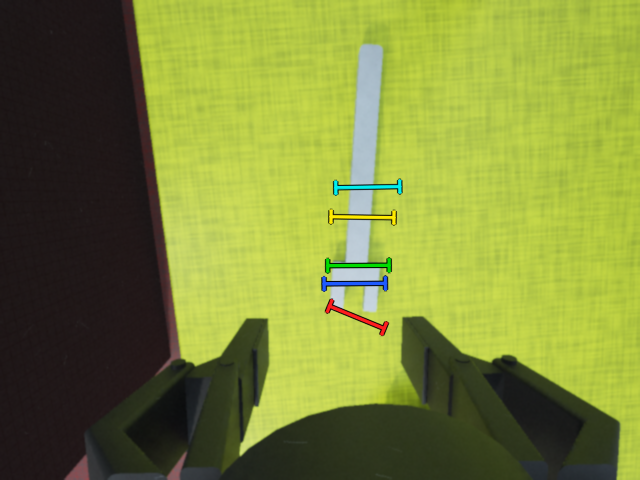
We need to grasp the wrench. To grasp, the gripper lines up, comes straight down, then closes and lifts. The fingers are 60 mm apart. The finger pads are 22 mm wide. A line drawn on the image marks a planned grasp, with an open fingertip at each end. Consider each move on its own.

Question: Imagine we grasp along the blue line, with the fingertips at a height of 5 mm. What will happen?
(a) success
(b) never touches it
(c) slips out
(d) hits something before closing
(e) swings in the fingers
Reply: e

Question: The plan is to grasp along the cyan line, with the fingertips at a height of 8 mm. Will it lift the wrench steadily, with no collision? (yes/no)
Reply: yes

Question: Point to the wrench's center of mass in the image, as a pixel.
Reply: (360, 196)

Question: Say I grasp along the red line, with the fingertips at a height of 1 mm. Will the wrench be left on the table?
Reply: Yes.

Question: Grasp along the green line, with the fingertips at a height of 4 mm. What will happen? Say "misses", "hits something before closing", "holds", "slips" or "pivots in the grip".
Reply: pivots in the grip
